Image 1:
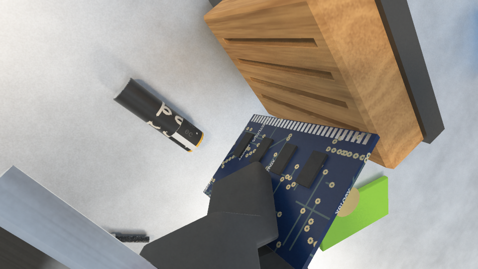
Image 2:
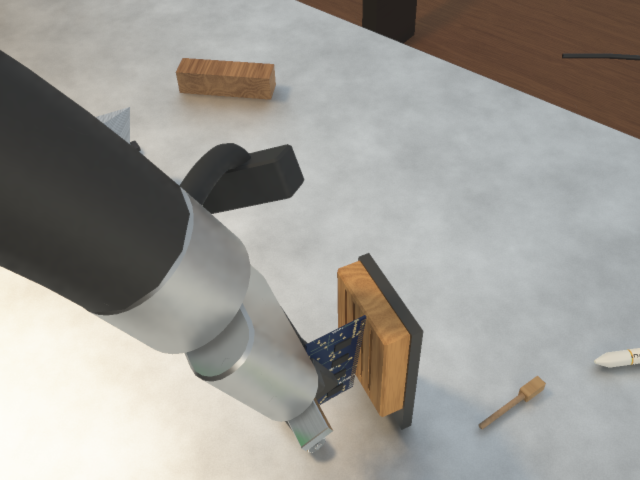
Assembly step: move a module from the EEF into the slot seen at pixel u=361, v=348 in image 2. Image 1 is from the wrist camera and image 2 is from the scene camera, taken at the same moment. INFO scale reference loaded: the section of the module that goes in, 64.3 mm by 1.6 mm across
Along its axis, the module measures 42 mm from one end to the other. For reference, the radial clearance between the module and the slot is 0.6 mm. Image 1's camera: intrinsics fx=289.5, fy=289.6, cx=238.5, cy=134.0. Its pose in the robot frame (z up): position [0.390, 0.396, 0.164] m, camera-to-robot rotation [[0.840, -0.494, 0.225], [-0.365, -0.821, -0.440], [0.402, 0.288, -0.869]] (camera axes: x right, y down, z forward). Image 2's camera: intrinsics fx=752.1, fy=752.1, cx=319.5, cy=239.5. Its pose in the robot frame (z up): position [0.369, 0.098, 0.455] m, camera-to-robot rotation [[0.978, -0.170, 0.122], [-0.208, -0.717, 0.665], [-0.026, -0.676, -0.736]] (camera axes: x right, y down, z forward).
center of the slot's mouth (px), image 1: (286, 89)
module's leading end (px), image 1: (301, 122)
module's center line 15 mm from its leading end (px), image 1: (280, 156)
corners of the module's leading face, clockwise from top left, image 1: (255, 114), (374, 133), (376, 136), (257, 116)
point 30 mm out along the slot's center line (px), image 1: (230, 140)
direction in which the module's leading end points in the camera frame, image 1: [0.54, -0.82, 0.16]
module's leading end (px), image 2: (358, 352)
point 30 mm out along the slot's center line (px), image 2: (317, 366)
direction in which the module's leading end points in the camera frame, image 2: [0.80, -0.34, 0.50]
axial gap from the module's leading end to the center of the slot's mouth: 0.64 cm
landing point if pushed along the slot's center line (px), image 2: (368, 348)
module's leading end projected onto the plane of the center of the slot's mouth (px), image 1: (313, 111)

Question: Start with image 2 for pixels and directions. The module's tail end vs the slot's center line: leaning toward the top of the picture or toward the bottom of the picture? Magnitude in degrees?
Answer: 4.6° down

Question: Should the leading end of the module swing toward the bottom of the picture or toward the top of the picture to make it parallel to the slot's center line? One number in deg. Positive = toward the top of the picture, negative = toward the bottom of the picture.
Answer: -4.6

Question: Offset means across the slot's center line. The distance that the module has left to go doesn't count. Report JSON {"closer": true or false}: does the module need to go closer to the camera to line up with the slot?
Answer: {"closer": false}

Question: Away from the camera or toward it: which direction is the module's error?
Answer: Toward the camera.

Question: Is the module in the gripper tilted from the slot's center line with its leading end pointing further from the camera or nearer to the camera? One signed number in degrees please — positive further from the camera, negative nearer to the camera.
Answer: 13.8

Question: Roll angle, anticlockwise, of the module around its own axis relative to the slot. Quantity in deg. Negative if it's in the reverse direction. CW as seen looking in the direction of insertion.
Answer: 2.0

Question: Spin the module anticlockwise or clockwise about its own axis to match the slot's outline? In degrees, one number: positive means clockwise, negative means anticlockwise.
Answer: 2.0

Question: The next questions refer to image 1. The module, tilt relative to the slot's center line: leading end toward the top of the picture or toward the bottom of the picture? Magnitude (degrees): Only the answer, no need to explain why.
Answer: 14.4° up

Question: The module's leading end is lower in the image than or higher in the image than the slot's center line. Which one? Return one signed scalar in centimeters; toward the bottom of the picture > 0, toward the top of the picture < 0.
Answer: 1.31

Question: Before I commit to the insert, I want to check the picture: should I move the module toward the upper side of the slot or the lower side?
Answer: Move it toward the upper side in the picture.

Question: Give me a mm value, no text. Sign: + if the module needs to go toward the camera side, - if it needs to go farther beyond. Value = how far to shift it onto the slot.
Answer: -4.8
